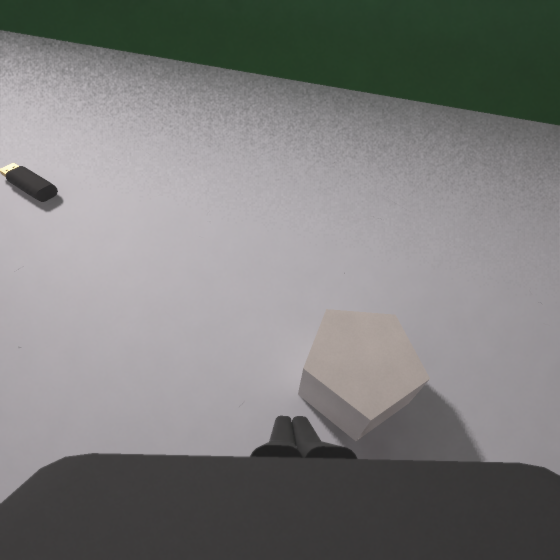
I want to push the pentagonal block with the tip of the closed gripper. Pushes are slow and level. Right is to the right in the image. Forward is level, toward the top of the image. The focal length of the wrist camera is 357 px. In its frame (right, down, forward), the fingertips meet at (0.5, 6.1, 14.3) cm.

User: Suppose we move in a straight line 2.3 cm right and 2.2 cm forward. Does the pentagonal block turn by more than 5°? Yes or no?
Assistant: No

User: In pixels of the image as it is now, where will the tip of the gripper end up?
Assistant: (341, 381)

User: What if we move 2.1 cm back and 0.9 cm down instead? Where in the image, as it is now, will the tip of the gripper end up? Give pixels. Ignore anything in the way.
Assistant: (290, 495)

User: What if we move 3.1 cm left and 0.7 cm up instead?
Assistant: (210, 425)

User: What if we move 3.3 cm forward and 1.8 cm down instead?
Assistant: (287, 373)
